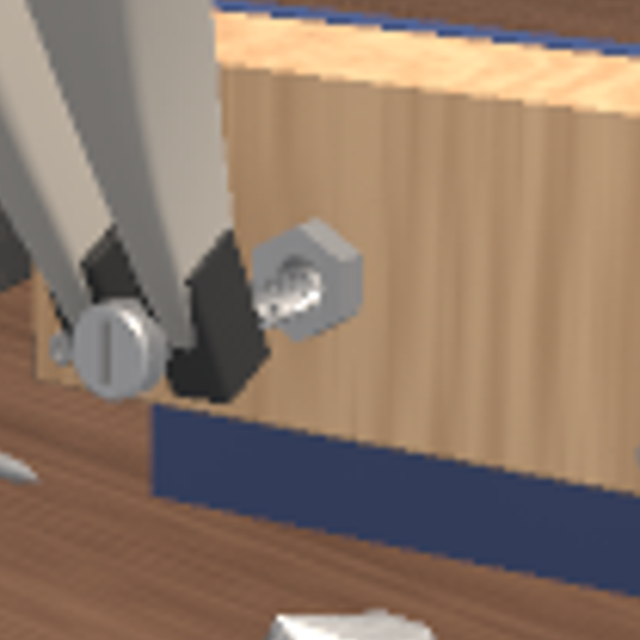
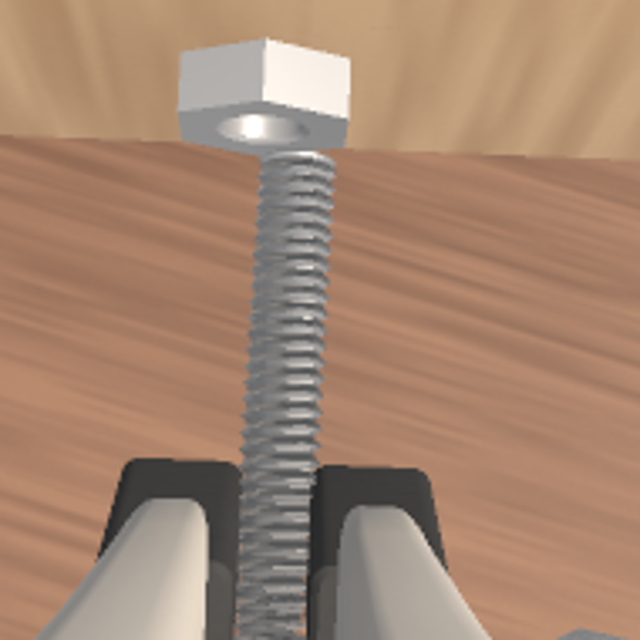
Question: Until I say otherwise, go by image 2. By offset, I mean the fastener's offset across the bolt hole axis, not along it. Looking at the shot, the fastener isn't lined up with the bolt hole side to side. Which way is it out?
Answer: Right

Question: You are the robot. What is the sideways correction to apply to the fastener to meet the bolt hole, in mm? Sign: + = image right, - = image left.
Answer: -3 mm
